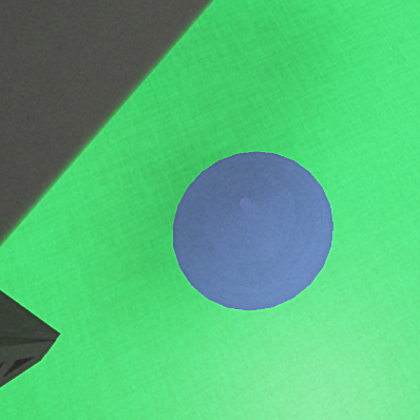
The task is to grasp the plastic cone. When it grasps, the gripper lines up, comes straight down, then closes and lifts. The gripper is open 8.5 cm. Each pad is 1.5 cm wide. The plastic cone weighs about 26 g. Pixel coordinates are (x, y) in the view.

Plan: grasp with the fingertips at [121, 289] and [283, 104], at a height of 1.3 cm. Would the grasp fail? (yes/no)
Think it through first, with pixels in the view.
Way in: clear.
The fingers overlap it by 0.7 cm from their tips.
They meet a corner or a slope.
That's too steep for friction to hold.
Answer: yes
